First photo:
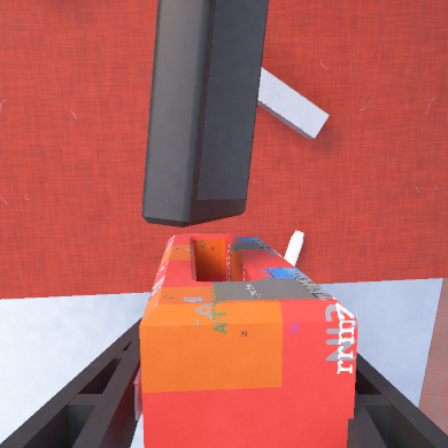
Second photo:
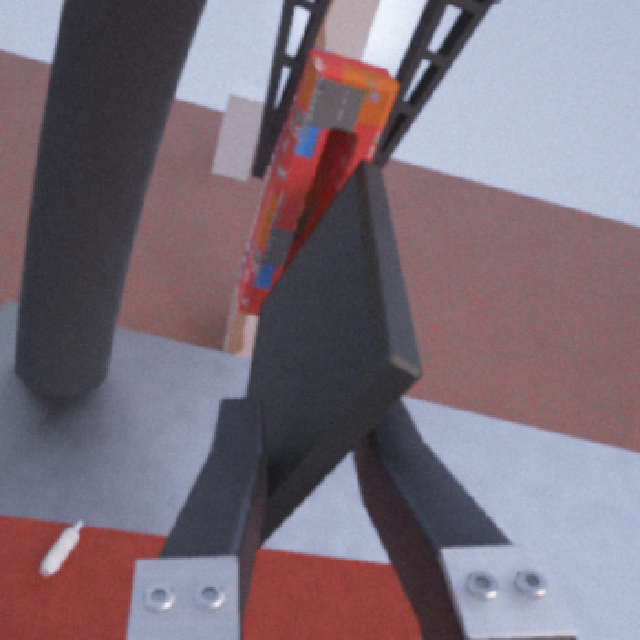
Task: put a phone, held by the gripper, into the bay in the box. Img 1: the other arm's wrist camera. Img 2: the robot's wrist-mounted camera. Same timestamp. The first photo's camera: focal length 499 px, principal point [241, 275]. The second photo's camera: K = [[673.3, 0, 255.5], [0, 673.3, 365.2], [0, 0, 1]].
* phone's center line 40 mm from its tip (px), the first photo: [224, 43]
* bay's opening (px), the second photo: [312, 224]
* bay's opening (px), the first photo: [215, 252]
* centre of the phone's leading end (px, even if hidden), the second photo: [316, 242]
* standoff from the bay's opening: 8.0 mm
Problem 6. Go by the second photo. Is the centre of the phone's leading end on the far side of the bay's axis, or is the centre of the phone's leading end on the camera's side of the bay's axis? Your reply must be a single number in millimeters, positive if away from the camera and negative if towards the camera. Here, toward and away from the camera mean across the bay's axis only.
+3.6
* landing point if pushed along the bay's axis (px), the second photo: [314, 232]
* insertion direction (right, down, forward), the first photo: [0.00, 0.98, 0.18]
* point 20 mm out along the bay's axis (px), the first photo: [215, 166]
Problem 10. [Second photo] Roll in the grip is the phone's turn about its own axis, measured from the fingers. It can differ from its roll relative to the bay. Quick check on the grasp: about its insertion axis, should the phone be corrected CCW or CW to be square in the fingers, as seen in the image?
CCW
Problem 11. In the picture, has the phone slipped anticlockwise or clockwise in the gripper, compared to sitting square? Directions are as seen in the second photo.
clockwise
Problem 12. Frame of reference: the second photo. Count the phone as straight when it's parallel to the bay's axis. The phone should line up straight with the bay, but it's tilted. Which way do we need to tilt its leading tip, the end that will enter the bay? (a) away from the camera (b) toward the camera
b
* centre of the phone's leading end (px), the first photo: [206, 217]
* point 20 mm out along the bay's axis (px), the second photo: [317, 249]
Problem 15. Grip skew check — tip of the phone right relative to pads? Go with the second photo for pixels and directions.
yes
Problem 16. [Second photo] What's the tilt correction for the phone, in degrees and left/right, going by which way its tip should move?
6° left
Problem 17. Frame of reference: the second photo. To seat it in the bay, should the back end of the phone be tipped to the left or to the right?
right
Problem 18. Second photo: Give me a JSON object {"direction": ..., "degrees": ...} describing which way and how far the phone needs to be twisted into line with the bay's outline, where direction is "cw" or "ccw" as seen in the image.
{"direction": "ccw", "degrees": 15}
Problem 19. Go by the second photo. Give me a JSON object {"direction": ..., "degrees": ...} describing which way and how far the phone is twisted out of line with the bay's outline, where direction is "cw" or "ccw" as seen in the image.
{"direction": "cw", "degrees": 15}
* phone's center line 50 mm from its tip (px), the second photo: [315, 312]
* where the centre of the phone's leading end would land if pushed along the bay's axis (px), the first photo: [207, 250]
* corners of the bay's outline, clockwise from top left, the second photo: [330, 128], [358, 136], [297, 305], [272, 299]
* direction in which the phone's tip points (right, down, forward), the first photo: [-0.11, 0.98, 0.17]
